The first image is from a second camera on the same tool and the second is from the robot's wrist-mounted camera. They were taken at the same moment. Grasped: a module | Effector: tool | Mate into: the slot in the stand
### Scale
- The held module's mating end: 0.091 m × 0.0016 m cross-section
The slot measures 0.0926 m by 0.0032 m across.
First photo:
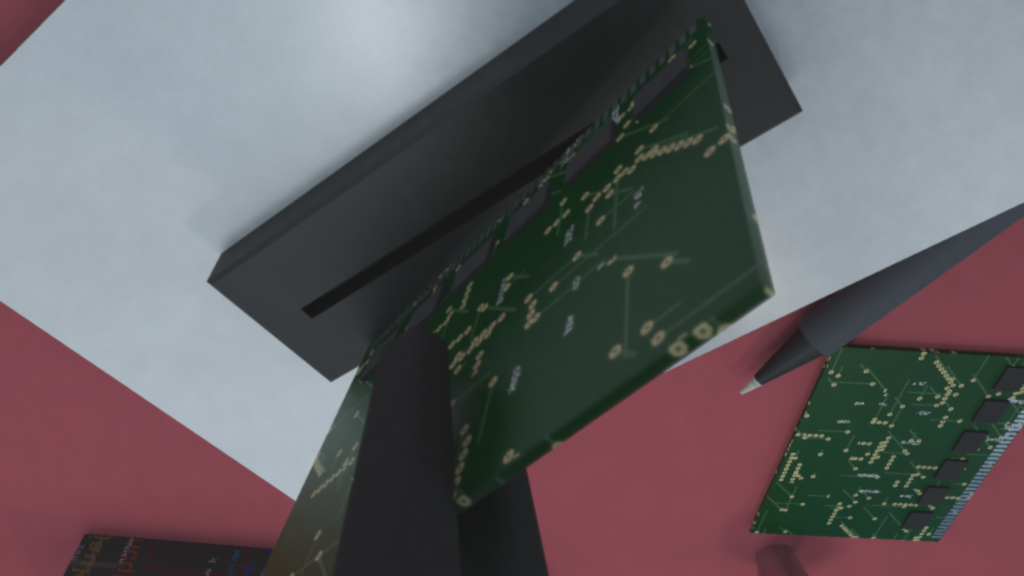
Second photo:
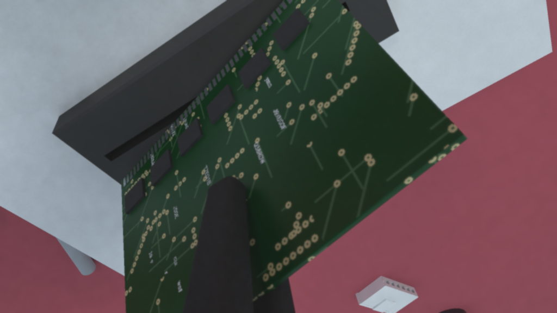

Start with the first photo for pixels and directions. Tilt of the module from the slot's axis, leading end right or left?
right
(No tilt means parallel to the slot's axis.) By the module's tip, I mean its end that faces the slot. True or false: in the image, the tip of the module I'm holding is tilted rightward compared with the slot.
True
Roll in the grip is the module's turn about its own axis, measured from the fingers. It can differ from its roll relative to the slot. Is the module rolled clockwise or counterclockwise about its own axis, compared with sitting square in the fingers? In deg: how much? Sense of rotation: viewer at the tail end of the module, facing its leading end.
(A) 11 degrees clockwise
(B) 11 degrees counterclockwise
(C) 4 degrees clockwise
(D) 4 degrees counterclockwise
B
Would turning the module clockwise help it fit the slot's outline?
Yes.
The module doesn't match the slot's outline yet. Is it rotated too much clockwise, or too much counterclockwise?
It's rotated too much counterclockwise.
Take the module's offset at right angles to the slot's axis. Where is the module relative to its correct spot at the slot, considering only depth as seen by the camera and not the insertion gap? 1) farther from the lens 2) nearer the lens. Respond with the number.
1
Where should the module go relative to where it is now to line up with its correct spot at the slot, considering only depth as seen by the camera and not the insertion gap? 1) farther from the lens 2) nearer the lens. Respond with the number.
2
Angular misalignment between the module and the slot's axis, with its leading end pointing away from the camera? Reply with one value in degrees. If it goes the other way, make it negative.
3
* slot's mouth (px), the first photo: (488, 198)
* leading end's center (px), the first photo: (509, 212)
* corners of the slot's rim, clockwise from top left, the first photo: (303, 307), (714, 44), (723, 61), (314, 317)
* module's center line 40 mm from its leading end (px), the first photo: (465, 357)
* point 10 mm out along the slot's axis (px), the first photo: (486, 229)
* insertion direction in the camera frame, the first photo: [0.01, -0.62, 0.78]
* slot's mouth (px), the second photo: (217, 88)
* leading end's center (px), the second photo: (205, 89)
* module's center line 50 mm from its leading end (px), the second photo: (243, 214)
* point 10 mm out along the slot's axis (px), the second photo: (219, 106)
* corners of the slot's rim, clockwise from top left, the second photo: (105, 154), (343, 2), (347, 12), (112, 160)
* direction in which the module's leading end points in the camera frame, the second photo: [-0.29, -0.67, 0.68]
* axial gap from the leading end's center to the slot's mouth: 3 mm
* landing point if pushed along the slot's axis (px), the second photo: (205, 85)
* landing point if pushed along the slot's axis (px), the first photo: (509, 204)
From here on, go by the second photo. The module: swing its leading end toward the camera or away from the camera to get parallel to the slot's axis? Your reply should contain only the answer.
away
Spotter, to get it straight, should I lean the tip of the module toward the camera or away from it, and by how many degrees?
Away from the camera, 4°
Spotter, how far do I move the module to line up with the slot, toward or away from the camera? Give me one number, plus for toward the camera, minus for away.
-1 mm
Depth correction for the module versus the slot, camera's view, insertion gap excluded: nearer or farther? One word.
farther
